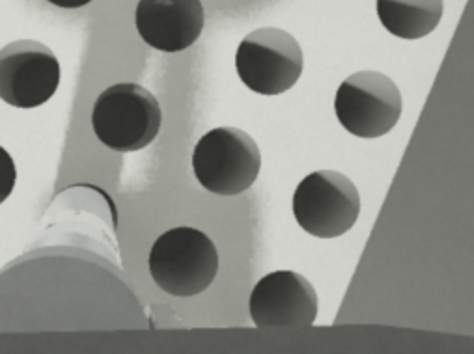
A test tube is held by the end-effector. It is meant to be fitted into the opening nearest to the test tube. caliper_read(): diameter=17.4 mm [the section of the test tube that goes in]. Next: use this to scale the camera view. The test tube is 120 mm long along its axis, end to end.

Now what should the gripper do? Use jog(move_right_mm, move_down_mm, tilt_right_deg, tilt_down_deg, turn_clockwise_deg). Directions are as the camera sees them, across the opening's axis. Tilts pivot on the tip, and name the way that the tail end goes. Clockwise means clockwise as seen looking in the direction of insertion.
jog(0.9, 0.5, 0, 0, 0)

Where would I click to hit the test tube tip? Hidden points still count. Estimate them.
(79, 217)

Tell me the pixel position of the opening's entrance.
(82, 218)

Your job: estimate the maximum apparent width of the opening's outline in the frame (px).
71 px

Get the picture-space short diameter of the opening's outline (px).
70 px

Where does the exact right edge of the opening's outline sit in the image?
(117, 218)

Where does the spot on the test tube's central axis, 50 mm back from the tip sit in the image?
(74, 247)

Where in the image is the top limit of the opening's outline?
(82, 183)

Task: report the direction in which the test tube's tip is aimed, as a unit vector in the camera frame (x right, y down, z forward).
[-0.03, 0.02, 1.00]

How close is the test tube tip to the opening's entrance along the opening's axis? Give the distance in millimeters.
Hard to tell when looking along the axis: probably 0 to 14 mm. A side view would help.

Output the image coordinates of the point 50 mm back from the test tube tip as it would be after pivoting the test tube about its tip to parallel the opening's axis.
(73, 247)

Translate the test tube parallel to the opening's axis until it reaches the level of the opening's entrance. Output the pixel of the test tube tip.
(79, 216)

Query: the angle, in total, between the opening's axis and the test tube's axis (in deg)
0°
